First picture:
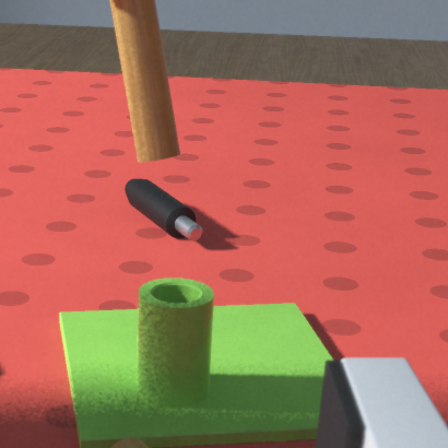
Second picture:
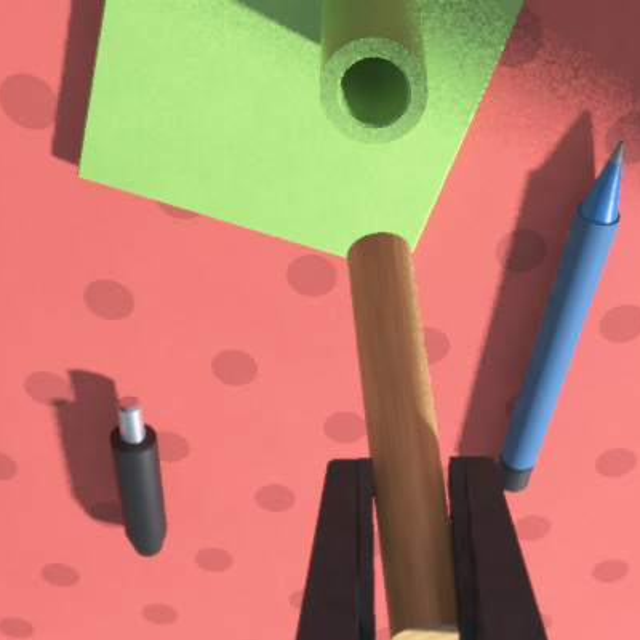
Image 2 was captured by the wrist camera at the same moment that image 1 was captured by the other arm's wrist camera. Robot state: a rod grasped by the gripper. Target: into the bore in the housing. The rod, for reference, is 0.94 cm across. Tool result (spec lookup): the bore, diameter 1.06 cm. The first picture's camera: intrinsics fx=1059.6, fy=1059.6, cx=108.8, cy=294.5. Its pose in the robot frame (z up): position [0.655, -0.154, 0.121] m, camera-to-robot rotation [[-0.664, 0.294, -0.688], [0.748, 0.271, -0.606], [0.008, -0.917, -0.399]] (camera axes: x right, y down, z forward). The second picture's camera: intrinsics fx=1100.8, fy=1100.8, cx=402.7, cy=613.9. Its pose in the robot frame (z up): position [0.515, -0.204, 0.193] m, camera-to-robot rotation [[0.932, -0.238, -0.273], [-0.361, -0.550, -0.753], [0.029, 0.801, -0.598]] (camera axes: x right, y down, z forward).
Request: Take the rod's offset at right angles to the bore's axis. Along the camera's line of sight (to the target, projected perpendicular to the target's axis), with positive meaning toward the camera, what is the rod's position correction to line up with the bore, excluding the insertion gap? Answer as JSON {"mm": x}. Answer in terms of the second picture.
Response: {"mm": 9}
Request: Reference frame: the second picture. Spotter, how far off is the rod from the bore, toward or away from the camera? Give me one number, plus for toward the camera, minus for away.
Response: -9 mm
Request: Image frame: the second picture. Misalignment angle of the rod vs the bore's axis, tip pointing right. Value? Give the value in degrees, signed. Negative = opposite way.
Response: -4.7
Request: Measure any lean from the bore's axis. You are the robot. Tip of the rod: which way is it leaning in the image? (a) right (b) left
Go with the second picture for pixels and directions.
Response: b
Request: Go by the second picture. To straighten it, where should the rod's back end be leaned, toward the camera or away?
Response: It should be leaned toward the camera.
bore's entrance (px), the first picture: [176, 292]
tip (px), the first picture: [159, 157]
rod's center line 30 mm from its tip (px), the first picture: [135, 17]
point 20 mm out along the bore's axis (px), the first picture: [179, 206]
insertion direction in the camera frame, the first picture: [-0.01, 0.92, 0.40]
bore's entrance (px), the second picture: [373, 92]
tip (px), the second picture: [379, 255]
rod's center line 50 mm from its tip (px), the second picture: [419, 568]
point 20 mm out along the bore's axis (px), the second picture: [375, 165]
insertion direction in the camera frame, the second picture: [-0.03, -0.80, 0.60]
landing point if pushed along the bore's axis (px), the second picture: [376, 147]
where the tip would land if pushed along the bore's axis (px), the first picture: [155, 278]
